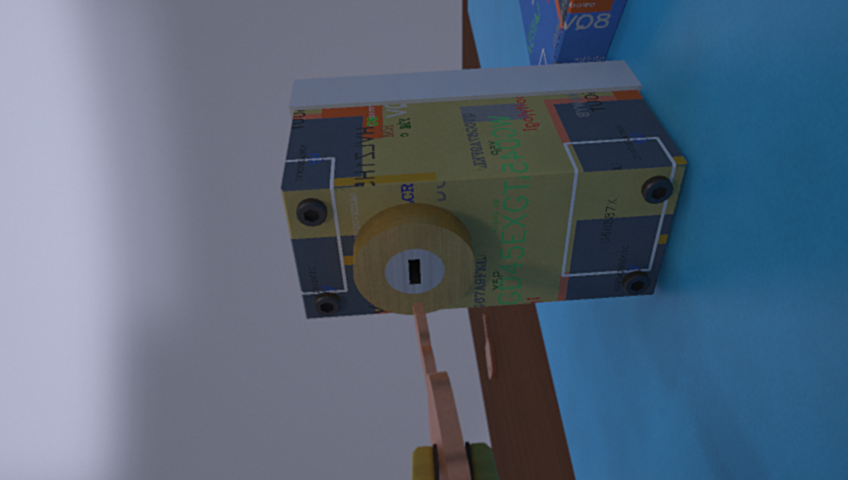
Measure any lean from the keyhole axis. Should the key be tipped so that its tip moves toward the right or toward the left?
Its tip should move toward the right.

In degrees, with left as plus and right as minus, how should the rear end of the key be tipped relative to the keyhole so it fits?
+4°

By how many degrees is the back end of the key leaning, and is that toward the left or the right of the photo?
4°, toward the right.

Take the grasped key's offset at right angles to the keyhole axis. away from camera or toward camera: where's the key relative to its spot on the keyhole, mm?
toward camera, 2 mm
